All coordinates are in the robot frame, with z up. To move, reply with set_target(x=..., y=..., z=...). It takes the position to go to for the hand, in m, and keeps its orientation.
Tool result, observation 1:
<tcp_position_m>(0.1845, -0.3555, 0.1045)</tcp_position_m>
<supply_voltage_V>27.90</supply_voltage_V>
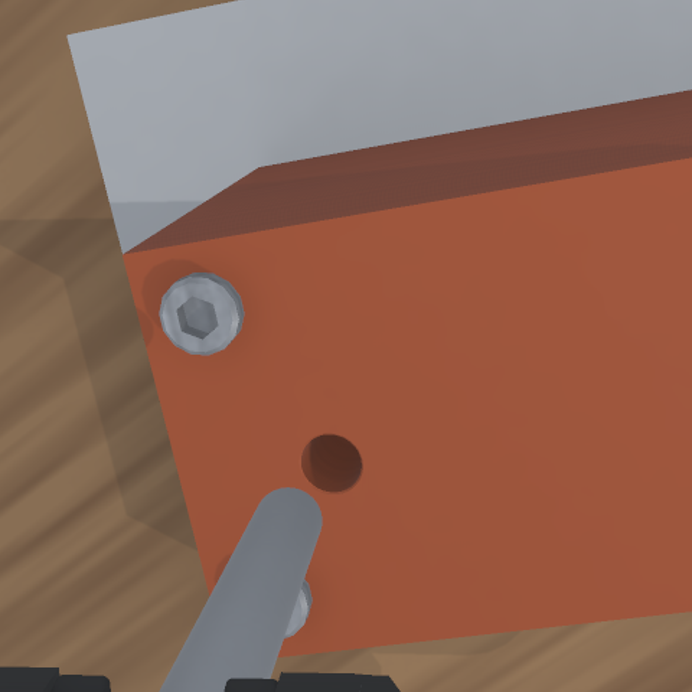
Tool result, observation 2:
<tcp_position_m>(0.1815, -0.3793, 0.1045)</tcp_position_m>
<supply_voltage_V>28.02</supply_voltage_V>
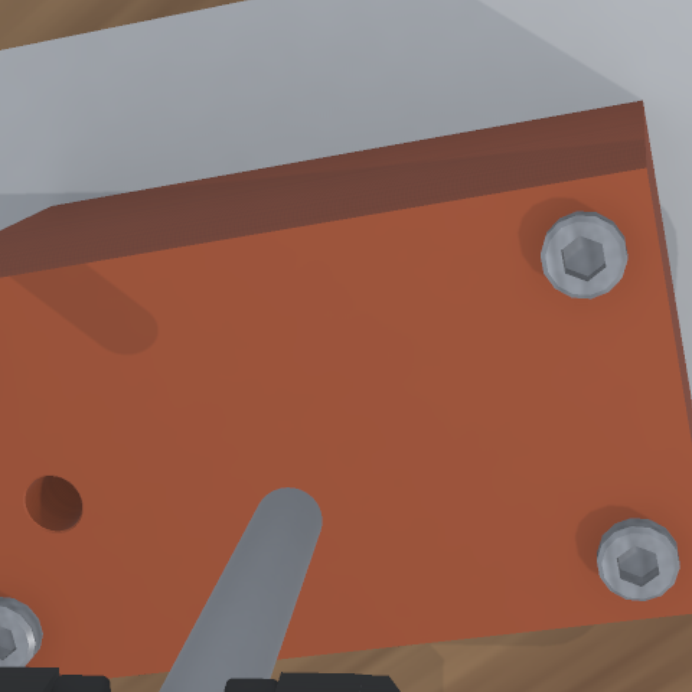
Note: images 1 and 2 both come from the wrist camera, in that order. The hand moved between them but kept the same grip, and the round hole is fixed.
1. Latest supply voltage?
28.02 V

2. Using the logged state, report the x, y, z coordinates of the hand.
(0.1815, -0.3793, 0.1045)

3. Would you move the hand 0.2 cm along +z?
set_target(x=0.1815, y=-0.3793, z=0.1065)

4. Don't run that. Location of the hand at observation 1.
(0.1845, -0.3555, 0.1045)
